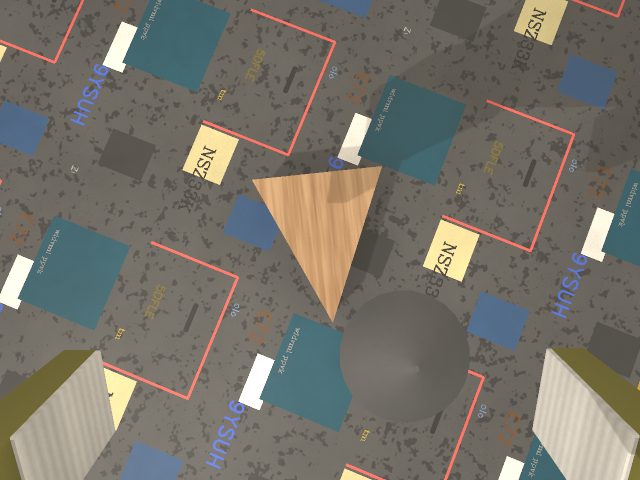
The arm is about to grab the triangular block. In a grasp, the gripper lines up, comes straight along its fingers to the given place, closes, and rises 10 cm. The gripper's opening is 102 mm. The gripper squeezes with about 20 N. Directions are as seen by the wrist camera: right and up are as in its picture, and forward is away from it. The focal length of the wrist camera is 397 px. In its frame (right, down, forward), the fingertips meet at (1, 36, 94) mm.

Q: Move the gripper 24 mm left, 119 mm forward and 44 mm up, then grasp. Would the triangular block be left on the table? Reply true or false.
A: false
